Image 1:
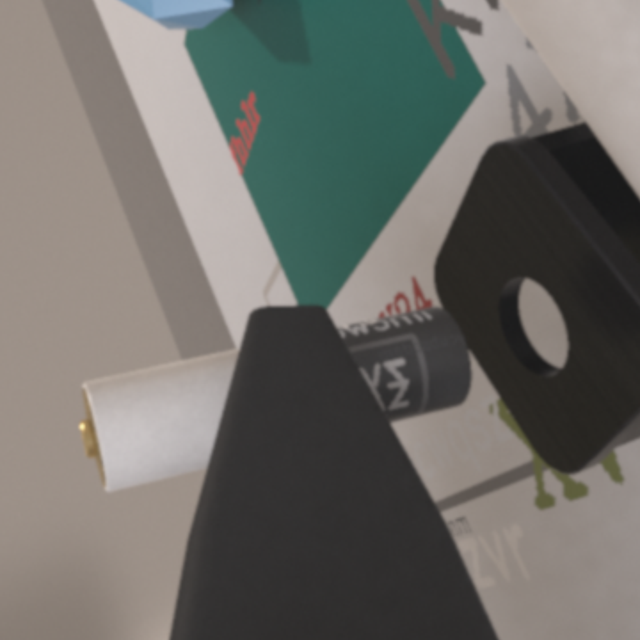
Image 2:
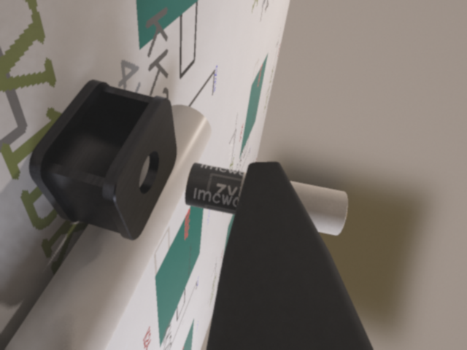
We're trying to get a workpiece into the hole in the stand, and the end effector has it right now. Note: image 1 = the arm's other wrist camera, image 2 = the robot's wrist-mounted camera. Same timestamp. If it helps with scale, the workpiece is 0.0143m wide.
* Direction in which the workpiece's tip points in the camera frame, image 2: [-0.98, -0.19, 0.05]
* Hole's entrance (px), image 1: (531, 327)
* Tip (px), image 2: (189, 183)
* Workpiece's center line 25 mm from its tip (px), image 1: (277, 394)
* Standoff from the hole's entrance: 14.2 mm
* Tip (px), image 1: (446, 355)
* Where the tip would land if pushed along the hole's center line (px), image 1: (530, 326)
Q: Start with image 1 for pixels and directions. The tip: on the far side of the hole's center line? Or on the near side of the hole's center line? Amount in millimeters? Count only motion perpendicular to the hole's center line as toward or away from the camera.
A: 0.0 mm
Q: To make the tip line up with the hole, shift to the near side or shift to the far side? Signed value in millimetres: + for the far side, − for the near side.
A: 0.0
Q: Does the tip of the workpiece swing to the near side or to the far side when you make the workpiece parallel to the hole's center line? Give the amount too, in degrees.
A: Far side, 1 deg
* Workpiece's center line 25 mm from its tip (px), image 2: (264, 198)
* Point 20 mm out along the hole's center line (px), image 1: (410, 370)
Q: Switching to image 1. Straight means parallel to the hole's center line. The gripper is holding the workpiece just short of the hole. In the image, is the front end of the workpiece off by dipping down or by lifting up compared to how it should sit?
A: down
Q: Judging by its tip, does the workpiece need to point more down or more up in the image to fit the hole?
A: up
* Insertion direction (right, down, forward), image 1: [0.92, -0.30, 0.24]
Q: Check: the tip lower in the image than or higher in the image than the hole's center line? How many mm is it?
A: Higher, 0.2 mm
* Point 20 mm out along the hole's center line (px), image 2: (206, 188)
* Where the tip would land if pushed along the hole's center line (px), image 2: (149, 172)
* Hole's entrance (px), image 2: (149, 172)
